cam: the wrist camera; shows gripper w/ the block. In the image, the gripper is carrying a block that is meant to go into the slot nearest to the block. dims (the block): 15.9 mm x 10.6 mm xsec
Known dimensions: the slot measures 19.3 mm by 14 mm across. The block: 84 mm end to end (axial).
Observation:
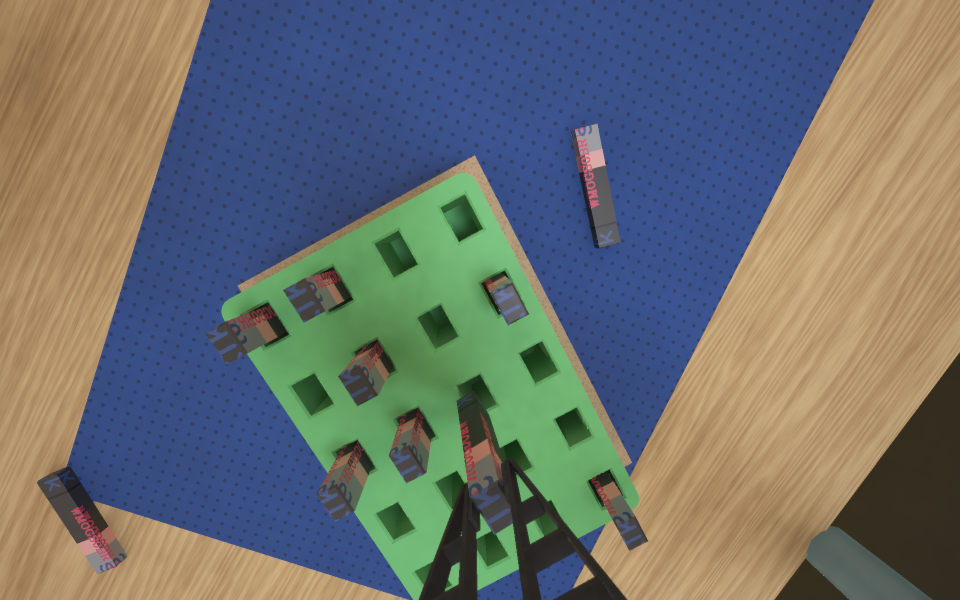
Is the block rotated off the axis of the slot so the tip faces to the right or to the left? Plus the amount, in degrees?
3° left
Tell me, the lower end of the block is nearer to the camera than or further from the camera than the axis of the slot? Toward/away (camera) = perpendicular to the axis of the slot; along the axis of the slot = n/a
Further
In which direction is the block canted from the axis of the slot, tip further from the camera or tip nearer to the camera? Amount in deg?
1° further
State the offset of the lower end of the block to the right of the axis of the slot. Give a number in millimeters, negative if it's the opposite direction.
-2.9
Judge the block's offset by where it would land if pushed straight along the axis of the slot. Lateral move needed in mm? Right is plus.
2.9 mm
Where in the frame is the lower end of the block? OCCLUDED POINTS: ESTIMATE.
[472, 407]
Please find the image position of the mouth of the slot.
[477, 396]
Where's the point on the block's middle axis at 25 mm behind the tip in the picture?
[477, 428]
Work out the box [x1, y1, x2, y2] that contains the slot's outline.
[457, 375, 497, 416]
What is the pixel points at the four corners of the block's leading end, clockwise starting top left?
[458, 400], [473, 391], [486, 413], [472, 422]
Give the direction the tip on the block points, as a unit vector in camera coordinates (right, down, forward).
[-0.12, -0.13, 0.98]
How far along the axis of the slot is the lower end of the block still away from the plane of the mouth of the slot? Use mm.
6.1 mm
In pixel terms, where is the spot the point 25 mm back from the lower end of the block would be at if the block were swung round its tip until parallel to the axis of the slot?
[474, 429]
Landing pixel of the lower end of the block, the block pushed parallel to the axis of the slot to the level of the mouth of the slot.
[472, 402]
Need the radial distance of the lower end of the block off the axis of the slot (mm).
4.4
